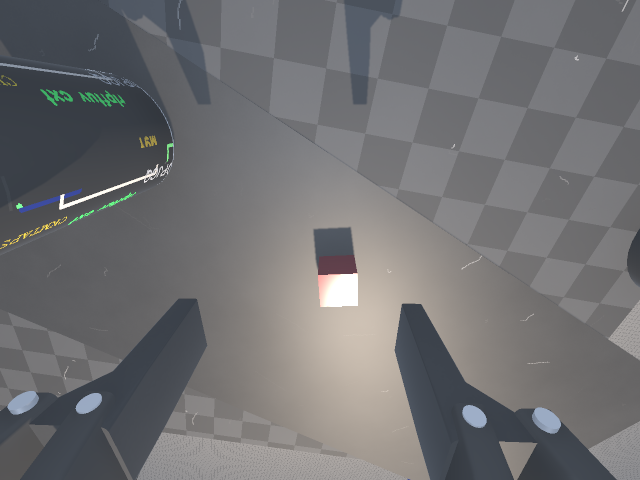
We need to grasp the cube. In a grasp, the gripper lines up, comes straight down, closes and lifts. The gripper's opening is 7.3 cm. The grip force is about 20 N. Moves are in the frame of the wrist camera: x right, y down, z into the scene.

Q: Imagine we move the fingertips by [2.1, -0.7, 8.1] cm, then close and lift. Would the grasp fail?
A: No
